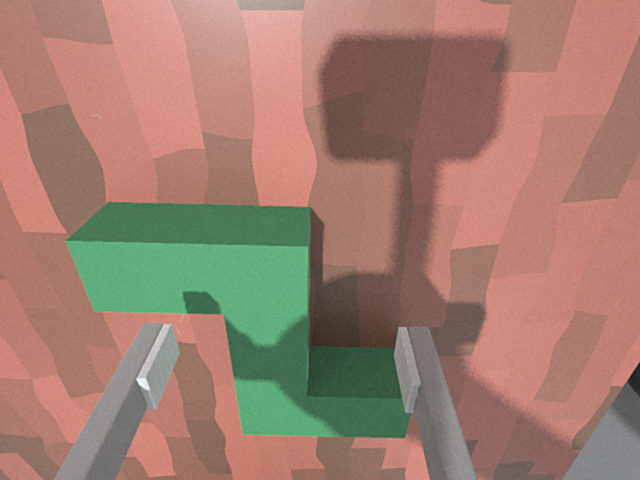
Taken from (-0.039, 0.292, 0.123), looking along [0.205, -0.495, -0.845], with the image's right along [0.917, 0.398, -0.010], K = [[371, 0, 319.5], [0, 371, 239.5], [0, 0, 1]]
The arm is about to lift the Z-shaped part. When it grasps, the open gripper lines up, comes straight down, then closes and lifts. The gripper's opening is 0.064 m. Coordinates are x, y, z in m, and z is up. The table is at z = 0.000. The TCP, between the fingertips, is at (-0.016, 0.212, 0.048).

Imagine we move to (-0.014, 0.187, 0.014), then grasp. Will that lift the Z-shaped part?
Yes.

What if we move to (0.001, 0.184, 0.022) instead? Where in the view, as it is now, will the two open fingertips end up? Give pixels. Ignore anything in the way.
(226, 347) and (387, 349)

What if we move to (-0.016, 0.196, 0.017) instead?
(194, 304) and (361, 306)

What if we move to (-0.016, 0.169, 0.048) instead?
(151, 416) and (334, 419)
